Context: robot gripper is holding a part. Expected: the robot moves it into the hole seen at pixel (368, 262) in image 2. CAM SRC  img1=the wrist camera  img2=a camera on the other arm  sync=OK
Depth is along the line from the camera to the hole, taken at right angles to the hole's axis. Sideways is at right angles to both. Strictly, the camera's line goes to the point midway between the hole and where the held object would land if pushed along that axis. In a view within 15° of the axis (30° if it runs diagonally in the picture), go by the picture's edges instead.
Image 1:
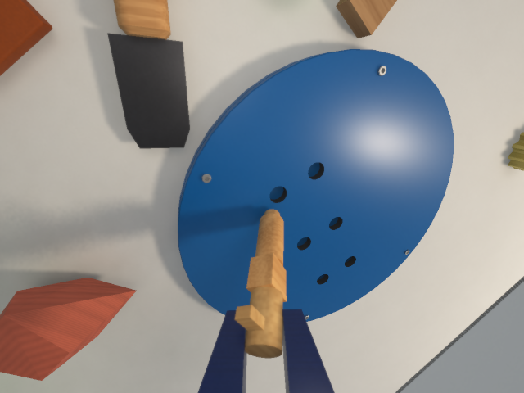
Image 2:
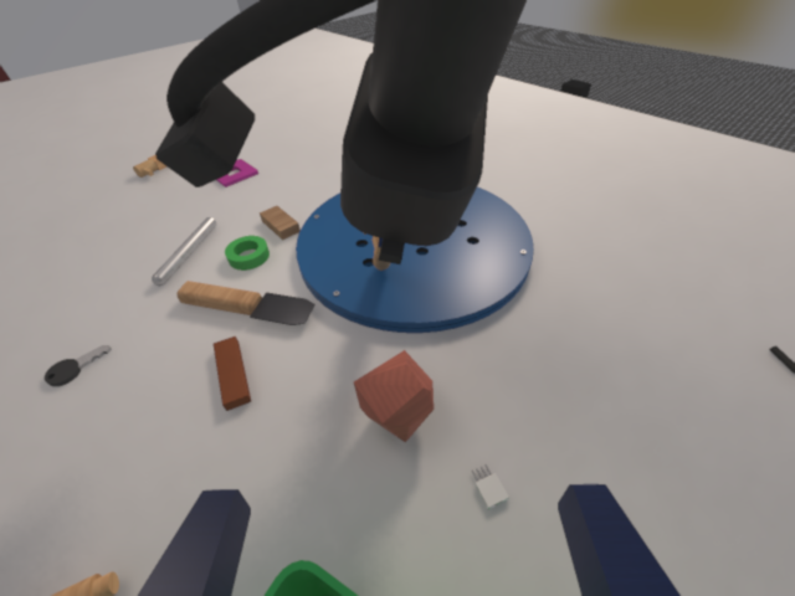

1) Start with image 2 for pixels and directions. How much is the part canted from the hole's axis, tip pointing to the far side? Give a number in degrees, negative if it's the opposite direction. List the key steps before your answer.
If it were straight, the part would be seen about 49° from end-on
It's seen about 25° from end-on
Its rear end leans 49 - 25 = 24° to the near side, so its tip points to the far side
Answer: 24
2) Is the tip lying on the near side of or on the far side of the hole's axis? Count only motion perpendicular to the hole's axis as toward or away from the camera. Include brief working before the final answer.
Image 2: tip at [381, 265], hole at [368, 262]
Image 1: tip at [272, 214], hole at [278, 194]
Let g be the gap along the axis, d the offset away from image 2's camera, and s the offset to the right in image 2
s ≈ 8.9 mm
In image 2 it looks -3.0 mm out along the axis: 0.76 g + 0.65 d - 0.01 s = -3.0
In image 1 it looks -9.8 mm across the axis (right is positive): 0.93 d - 0.38 s = -9.8
Solving: g = 2.1 mm, d = -6.9 mm
Answer: near side
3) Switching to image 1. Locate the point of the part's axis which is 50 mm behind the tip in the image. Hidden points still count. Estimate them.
[266, 305]
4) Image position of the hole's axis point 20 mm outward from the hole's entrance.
[294, 212]
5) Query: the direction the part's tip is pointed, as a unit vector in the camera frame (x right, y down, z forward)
[0.08, -0.63, 0.77]
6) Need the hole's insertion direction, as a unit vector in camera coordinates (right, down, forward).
[-0.31, -0.44, 0.84]
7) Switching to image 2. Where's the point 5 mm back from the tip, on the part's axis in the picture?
[381, 262]
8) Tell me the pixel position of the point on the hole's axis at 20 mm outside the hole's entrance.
[366, 241]
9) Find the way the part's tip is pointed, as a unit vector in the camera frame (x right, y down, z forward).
[-0.11, 0.33, 0.94]
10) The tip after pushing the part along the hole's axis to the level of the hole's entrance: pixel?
[381, 267]
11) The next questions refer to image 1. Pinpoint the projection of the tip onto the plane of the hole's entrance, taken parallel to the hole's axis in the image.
[270, 212]
